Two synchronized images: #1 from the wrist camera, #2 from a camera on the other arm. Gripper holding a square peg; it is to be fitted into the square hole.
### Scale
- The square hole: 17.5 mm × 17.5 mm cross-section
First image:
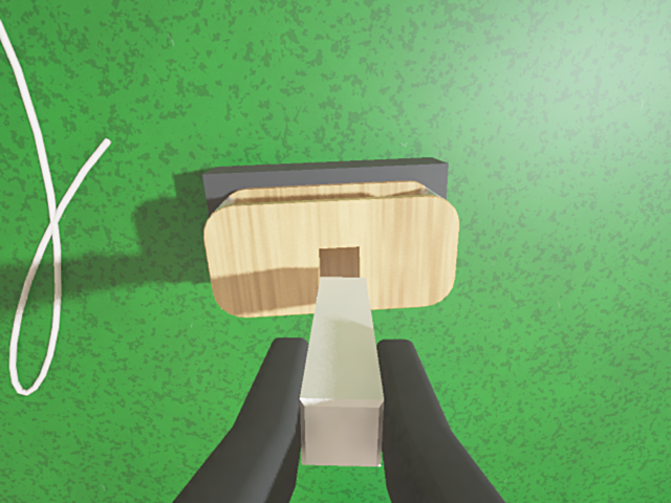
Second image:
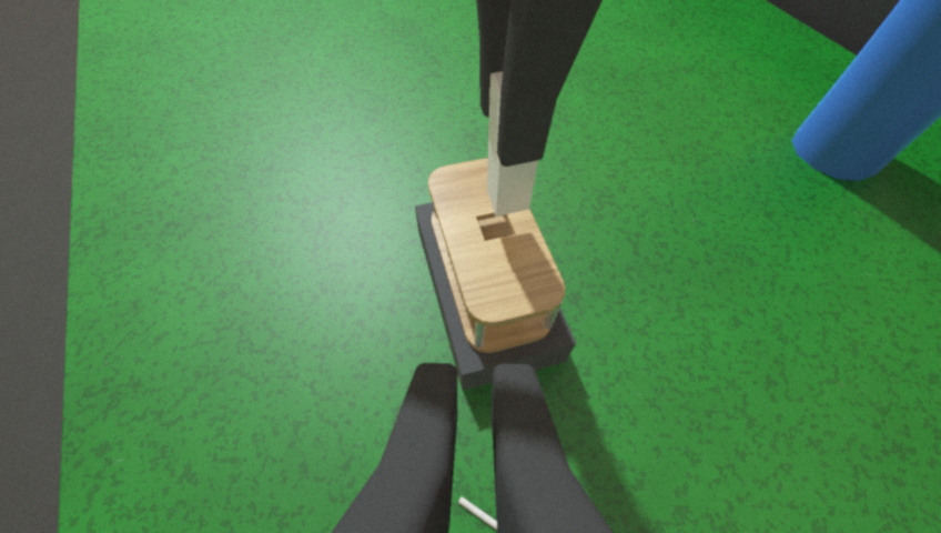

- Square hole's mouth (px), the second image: (495, 225)

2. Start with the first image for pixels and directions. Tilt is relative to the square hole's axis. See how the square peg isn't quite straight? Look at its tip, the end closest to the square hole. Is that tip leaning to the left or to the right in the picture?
Right

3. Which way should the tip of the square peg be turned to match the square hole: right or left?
Left
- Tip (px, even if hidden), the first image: (342, 297)
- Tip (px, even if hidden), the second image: (507, 200)
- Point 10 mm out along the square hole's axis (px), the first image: (341, 275)

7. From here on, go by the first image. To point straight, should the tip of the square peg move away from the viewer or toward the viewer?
toward
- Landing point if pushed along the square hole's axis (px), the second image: (504, 223)
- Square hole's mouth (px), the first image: (339, 266)
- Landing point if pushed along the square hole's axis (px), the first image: (339, 277)
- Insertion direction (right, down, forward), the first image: [-0.06, -0.35, 0.94]
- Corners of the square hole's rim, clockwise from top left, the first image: (318, 248), (359, 246), (360, 283), (320, 286)
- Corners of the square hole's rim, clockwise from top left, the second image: (475, 216), (505, 209), (515, 234), (484, 241)

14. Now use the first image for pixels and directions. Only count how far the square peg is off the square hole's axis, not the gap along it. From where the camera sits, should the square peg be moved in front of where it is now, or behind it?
in front
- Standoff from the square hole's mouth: 18.8 mm
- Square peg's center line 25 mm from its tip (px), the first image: (342, 328)
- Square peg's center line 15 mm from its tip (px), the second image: (509, 182)

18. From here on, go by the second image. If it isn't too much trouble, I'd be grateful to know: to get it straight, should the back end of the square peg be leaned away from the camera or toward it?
Away
